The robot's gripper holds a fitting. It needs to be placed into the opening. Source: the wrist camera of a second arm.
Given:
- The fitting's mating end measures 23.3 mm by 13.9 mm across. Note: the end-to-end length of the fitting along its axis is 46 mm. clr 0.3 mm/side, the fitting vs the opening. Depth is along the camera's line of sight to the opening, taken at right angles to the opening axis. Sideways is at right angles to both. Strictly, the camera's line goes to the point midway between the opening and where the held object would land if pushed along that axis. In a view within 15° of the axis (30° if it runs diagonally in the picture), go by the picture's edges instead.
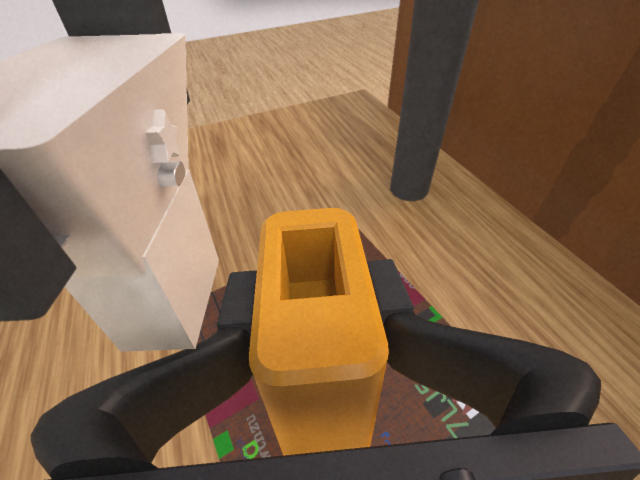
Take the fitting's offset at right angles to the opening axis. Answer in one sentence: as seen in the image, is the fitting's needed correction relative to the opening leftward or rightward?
Its needed correction is rightward.
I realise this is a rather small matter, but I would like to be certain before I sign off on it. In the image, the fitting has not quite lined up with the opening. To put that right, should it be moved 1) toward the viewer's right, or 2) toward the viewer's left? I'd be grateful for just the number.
1
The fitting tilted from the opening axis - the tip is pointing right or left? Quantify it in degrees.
1° left
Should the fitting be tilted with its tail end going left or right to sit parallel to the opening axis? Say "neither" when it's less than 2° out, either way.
neither
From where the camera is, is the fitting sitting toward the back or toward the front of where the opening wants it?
front
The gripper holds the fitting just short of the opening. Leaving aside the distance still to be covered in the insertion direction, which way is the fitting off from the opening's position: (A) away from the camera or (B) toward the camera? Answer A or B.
B
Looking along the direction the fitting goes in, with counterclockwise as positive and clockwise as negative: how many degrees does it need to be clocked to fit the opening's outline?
2°
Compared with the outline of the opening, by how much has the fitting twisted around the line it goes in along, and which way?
Clockwise, 2°.
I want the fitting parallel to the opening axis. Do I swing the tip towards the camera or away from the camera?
Towards
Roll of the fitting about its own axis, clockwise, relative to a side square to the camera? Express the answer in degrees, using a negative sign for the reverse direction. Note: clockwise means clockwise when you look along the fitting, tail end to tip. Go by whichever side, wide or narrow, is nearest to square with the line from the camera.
35
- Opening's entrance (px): (309, 256)
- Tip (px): (177, 303)
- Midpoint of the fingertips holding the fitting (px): (96, 168)
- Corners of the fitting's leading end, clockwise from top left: (163, 266), (217, 264), (195, 348), (126, 351)
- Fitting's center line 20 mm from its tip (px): (141, 234)
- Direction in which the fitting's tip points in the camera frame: [0.01, 0.73, 0.68]
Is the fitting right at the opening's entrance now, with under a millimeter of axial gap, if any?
Yes
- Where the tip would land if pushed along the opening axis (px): (178, 304)
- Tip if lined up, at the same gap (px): (309, 255)
